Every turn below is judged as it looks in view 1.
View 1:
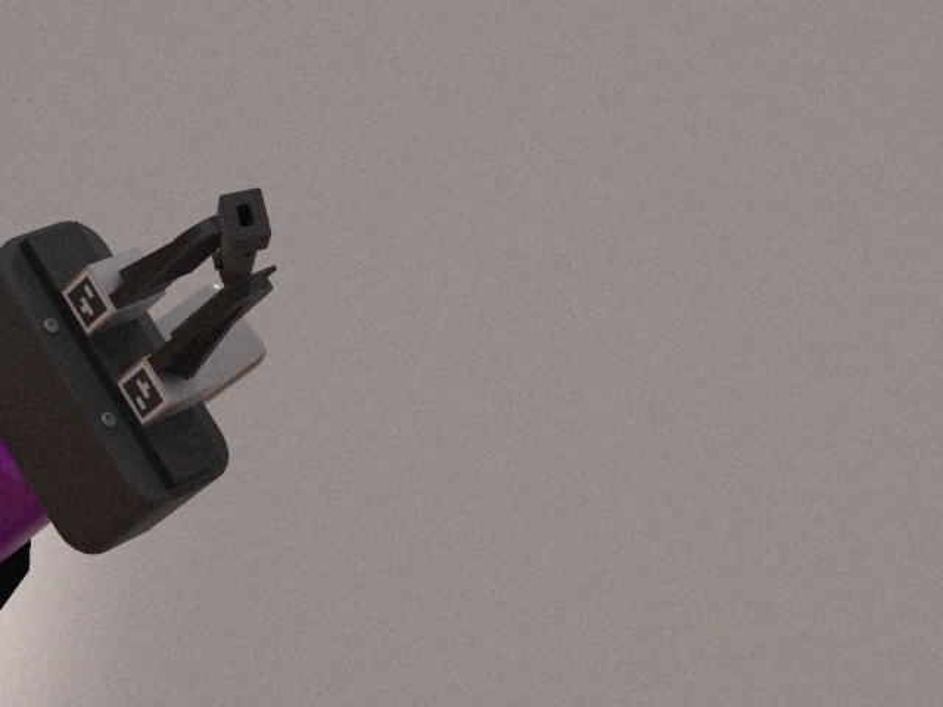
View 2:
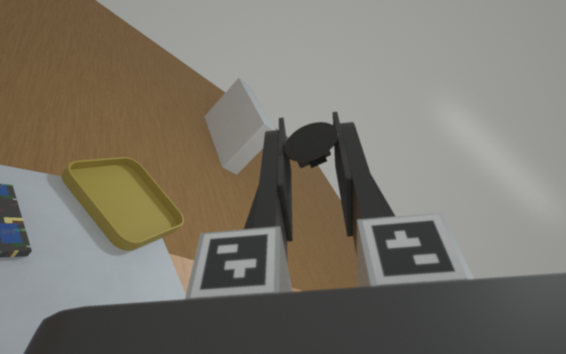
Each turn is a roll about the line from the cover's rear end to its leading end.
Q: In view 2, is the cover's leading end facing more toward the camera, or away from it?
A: away
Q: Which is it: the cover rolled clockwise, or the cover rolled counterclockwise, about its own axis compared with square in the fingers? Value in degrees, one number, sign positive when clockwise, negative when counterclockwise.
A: 18
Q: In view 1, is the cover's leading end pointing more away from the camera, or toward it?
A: toward
